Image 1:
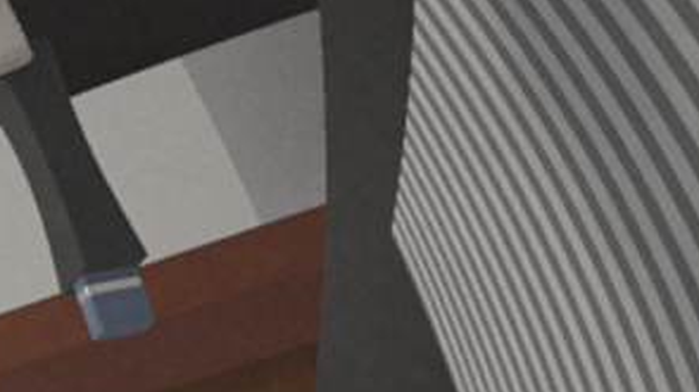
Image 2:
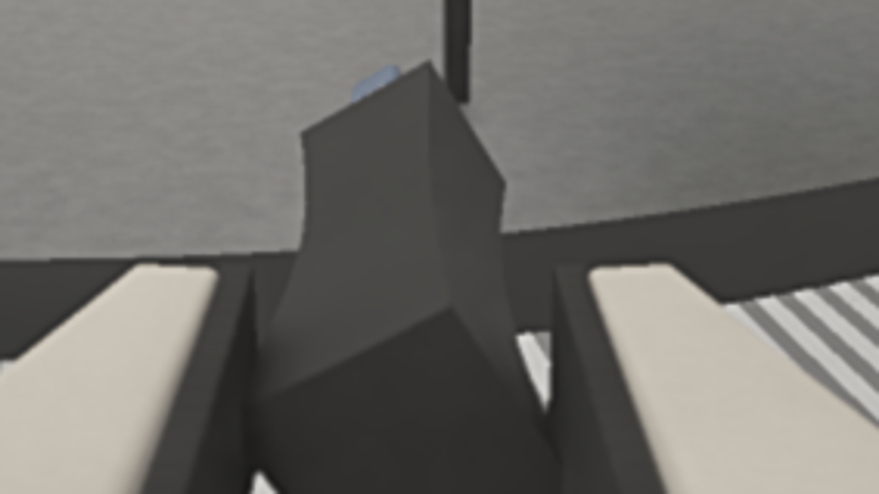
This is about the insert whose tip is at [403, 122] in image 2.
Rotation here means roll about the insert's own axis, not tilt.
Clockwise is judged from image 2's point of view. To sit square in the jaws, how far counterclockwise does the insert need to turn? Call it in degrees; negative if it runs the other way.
-30.8
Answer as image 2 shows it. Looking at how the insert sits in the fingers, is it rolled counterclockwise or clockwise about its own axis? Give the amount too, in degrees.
Counterclockwise, 30.8°
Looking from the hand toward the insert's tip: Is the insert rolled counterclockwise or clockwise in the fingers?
Counterclockwise
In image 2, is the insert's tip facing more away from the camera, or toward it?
Away
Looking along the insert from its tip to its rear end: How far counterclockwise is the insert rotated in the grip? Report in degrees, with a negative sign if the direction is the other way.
-30.8
